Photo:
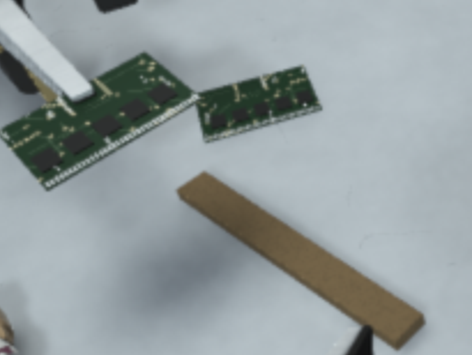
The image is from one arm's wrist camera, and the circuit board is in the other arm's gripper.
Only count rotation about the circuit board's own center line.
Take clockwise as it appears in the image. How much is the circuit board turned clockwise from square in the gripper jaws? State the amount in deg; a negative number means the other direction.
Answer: -4
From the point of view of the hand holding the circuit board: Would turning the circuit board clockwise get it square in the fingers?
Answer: no
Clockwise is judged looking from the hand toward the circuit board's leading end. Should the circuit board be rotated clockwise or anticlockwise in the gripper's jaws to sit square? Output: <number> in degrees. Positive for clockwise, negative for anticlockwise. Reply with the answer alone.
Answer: -4
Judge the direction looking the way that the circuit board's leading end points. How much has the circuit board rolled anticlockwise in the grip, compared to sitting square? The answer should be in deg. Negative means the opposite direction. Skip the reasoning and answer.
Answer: -4
